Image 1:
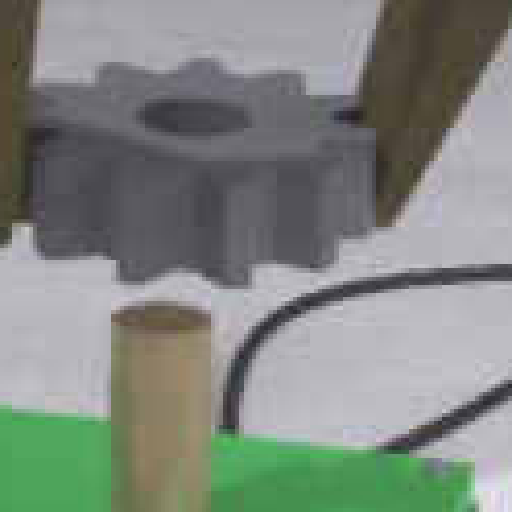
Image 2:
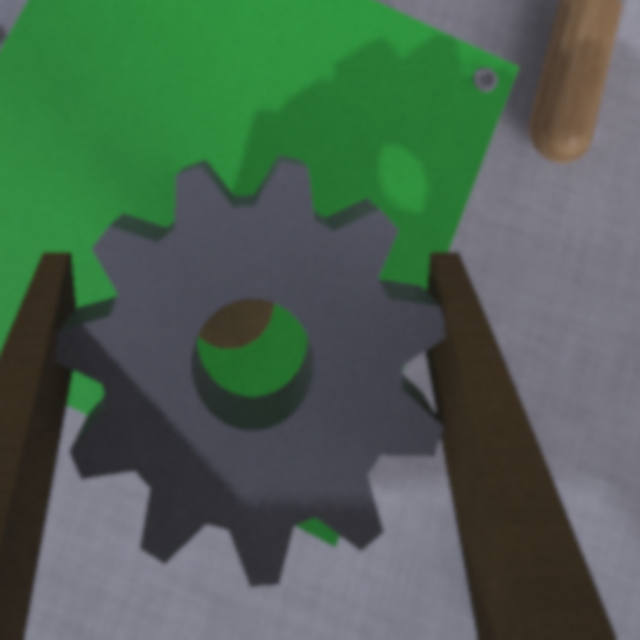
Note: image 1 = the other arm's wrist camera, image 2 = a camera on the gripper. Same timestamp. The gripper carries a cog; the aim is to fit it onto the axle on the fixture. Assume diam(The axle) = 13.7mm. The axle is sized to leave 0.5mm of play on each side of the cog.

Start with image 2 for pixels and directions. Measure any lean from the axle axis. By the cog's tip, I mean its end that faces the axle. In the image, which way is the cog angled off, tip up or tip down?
Tip up
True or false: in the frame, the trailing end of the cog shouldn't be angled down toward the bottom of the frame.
True
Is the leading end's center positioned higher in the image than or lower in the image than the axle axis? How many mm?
Lower, 3.2 mm
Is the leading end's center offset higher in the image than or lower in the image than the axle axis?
Lower
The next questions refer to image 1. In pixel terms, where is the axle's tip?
(162, 318)
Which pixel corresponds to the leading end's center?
(192, 216)
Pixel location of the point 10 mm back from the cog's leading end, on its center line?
(194, 145)
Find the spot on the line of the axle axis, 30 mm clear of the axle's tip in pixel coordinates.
(168, 102)
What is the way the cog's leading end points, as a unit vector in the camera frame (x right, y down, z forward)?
[-0.07, 0.91, 0.42]
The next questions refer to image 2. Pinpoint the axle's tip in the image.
(229, 299)
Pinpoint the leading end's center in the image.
(252, 336)
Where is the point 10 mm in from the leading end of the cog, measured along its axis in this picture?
(252, 355)
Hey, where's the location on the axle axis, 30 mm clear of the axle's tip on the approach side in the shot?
(230, 323)
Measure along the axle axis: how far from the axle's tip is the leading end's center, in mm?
15.4 mm
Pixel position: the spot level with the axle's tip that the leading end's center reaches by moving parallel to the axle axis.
(249, 322)
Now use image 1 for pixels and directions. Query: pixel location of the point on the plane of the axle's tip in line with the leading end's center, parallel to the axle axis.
(189, 325)
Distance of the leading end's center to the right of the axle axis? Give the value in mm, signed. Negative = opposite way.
+3.6
